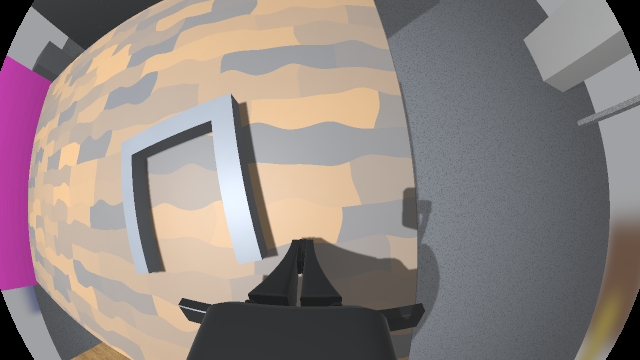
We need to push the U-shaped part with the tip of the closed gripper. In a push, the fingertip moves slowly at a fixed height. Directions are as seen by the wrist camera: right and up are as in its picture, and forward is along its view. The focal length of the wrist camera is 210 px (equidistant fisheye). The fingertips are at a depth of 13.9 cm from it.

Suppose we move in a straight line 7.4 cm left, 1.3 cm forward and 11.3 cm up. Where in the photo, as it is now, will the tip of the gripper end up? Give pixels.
(217, 97)

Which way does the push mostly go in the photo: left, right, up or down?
up

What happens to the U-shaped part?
It slides, and turns counterclockwise by about 10° (seen from above).
